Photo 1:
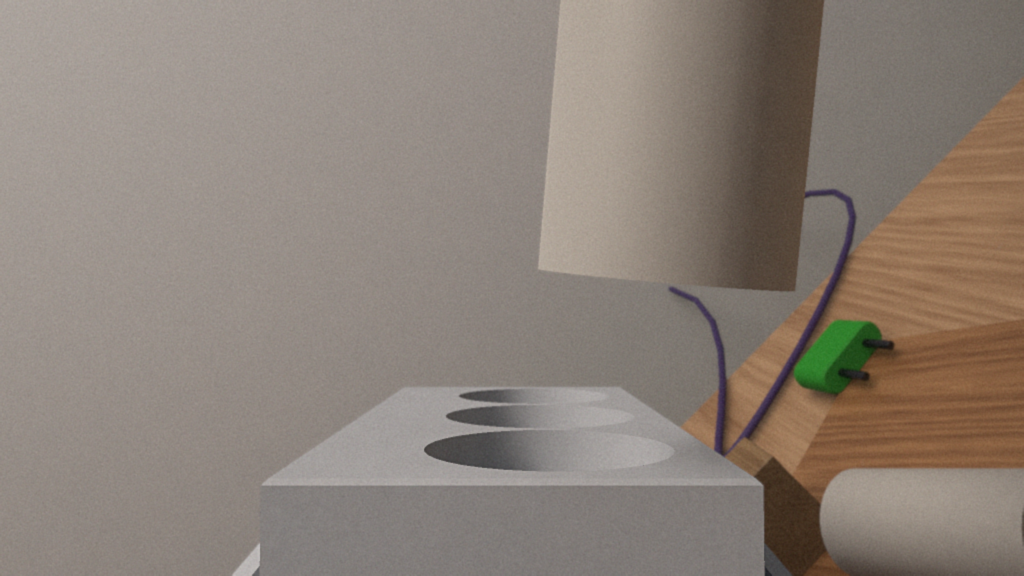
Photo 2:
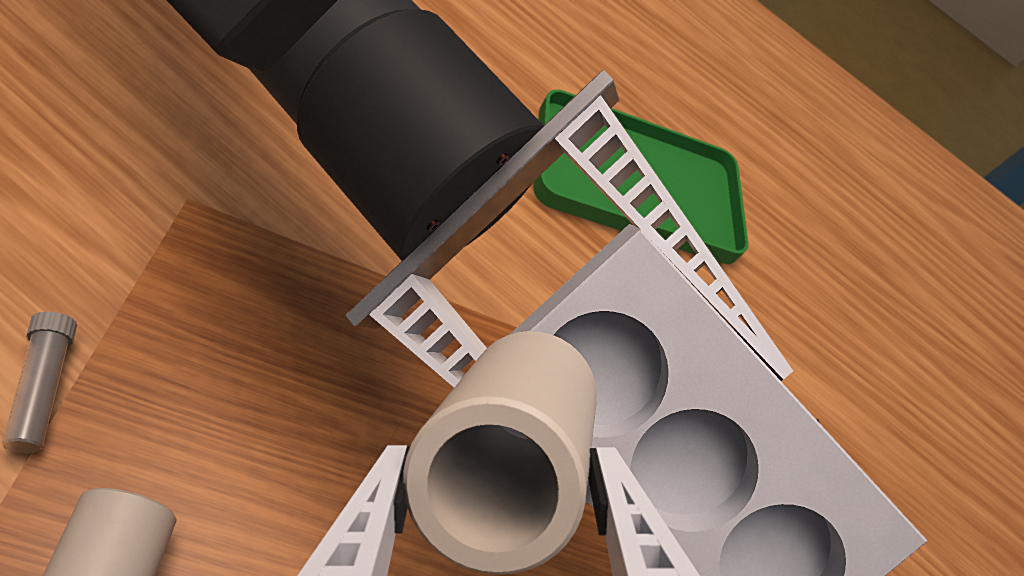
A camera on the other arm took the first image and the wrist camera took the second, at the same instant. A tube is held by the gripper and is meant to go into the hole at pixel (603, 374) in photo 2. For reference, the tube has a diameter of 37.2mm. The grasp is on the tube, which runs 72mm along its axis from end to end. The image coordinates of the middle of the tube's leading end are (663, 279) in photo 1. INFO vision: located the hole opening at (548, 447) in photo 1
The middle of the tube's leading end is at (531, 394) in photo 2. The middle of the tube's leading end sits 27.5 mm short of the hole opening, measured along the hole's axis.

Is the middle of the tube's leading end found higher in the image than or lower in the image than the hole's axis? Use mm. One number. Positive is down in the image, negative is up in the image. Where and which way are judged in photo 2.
-0.9
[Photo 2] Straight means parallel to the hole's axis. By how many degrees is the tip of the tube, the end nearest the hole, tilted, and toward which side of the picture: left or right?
7° to the right
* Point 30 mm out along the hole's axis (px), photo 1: (548, 268)
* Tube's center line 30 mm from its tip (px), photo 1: (681, 74)
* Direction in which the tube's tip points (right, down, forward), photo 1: [-0.08, 1.00, 0.05]
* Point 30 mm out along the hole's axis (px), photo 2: (613, 400)
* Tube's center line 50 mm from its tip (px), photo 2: (507, 452)
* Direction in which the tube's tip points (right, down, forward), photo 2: [0.13, -0.13, 0.98]
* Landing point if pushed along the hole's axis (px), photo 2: (531, 372)
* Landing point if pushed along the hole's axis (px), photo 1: (664, 465)
